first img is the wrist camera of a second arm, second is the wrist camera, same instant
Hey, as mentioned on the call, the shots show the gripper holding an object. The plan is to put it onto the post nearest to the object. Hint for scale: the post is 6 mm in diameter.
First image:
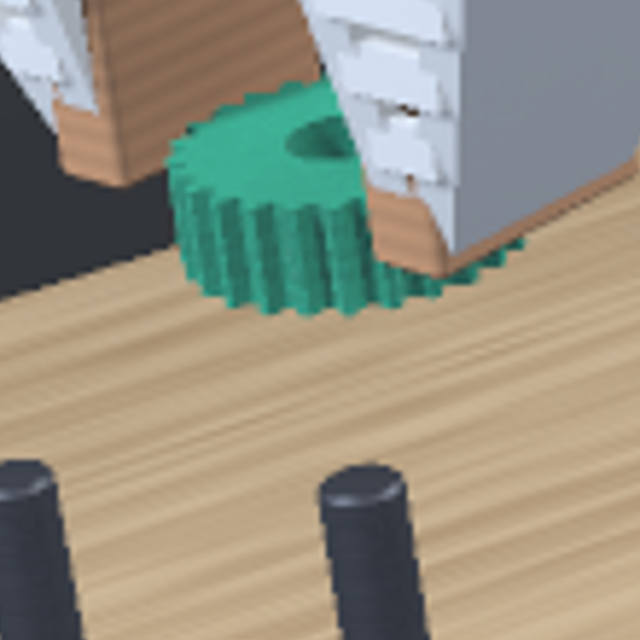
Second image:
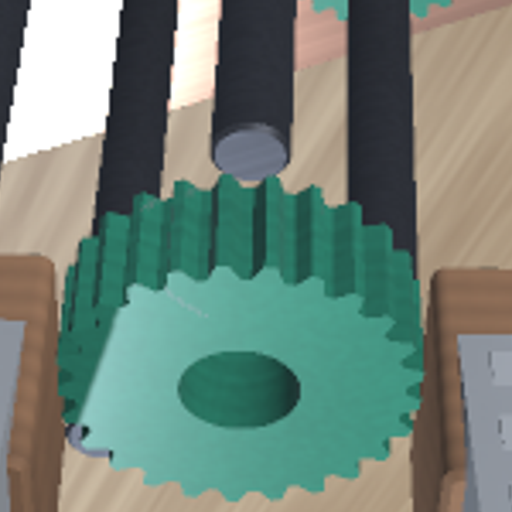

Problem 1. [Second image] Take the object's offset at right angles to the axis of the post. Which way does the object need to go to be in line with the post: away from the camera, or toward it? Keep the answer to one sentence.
It needs to go away from the camera.
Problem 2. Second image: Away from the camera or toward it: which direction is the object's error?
Toward the camera.
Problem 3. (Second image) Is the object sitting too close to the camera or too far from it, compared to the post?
Too close
